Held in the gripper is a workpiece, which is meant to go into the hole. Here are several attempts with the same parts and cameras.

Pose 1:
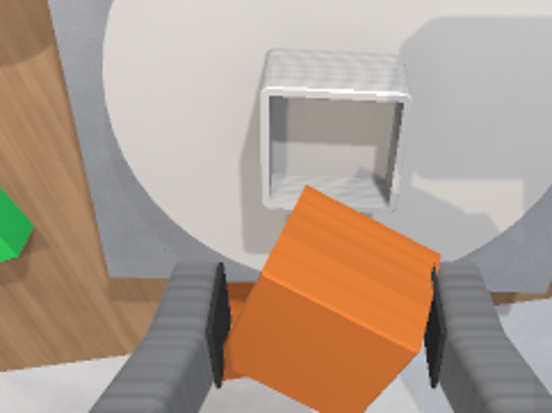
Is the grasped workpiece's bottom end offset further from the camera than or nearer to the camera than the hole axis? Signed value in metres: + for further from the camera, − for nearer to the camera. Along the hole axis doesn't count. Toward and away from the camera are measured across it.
0.0055

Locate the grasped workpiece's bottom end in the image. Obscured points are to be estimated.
[344, 264]

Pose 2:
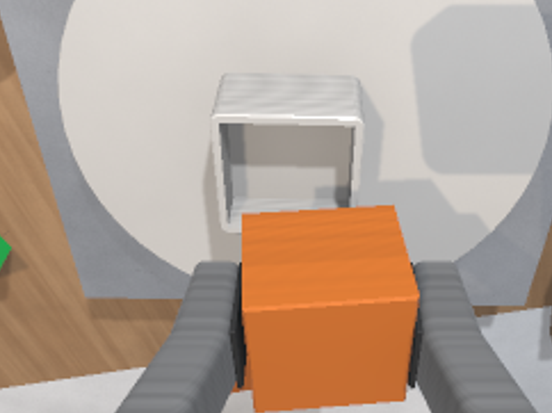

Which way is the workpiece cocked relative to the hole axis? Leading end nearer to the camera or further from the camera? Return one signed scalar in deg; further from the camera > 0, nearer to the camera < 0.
0

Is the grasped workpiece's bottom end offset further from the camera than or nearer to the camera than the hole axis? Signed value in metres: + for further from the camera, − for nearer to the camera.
0.0007

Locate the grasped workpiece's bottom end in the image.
[318, 263]

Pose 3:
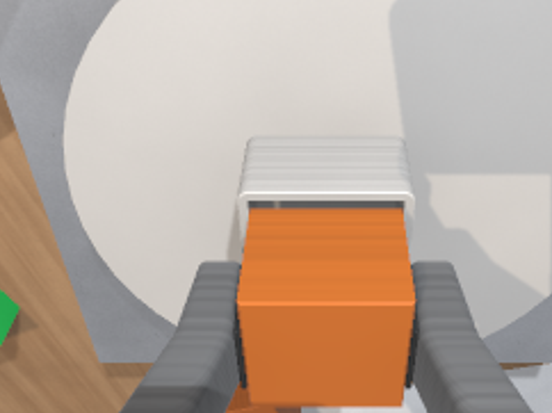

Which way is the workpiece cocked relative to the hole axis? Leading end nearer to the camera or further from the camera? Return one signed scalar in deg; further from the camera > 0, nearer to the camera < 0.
0

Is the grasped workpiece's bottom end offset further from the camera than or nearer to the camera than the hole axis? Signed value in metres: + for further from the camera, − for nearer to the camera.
0.0000

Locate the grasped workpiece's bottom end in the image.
[326, 263]

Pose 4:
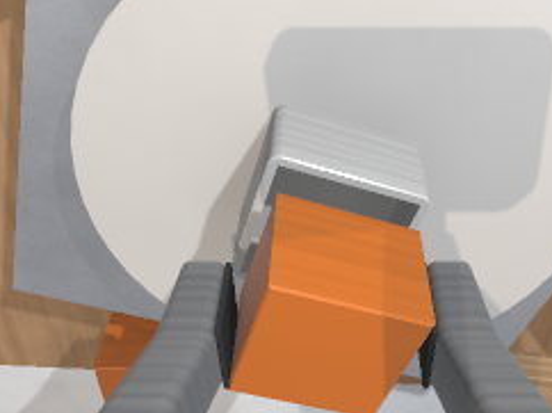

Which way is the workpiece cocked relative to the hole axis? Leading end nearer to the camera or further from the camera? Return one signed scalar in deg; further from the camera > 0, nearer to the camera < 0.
0

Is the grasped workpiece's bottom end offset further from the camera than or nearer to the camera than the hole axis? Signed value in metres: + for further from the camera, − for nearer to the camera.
0.0006

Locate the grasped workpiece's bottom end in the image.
[325, 263]

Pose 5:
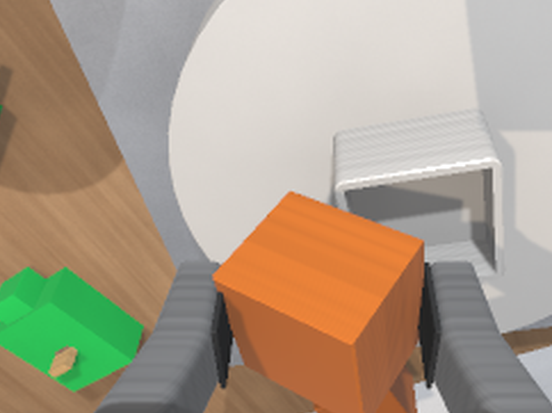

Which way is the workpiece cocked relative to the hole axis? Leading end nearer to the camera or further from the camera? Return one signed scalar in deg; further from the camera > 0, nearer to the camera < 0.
-4

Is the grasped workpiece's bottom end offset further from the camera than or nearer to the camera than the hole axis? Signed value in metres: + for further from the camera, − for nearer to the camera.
-0.0047

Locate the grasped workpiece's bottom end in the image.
[359, 263]

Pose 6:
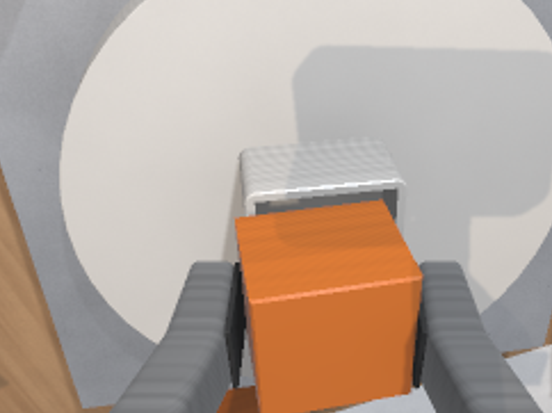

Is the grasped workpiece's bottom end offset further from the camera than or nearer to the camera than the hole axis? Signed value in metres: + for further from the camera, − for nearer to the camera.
-0.0052

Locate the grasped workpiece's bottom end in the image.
[311, 266]

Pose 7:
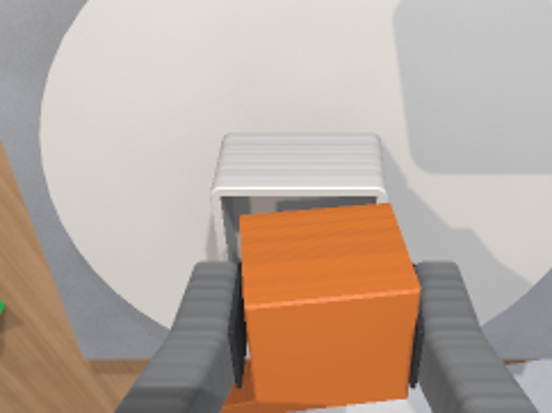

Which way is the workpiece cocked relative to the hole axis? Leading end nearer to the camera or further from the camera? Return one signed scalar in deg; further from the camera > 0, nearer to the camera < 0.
2

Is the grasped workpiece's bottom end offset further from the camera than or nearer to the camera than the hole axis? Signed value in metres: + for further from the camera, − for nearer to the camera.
0.0004

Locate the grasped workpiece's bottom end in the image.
[316, 264]
